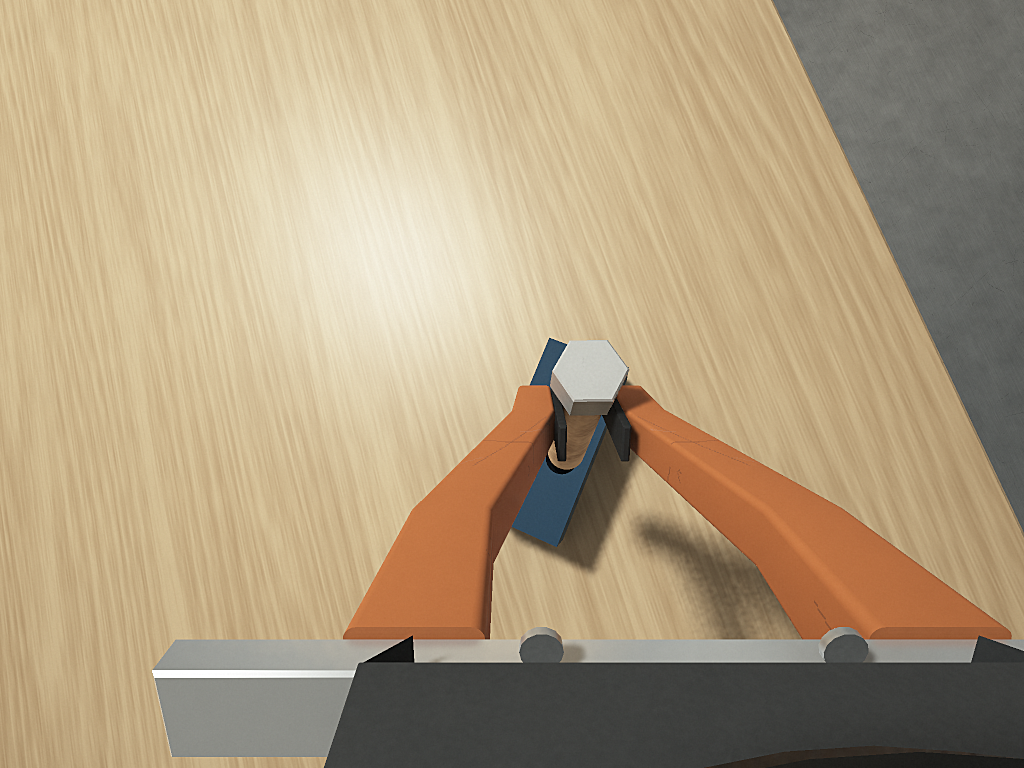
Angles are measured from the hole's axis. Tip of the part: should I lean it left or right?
Right.
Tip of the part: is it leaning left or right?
Left.
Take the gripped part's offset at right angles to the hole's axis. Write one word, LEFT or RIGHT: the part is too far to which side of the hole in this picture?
RIGHT
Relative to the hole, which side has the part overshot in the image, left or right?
Right
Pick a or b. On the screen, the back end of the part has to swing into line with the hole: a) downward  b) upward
a
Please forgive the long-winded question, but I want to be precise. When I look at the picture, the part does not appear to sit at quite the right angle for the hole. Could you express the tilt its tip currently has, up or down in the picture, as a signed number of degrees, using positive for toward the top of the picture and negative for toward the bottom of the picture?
-13°
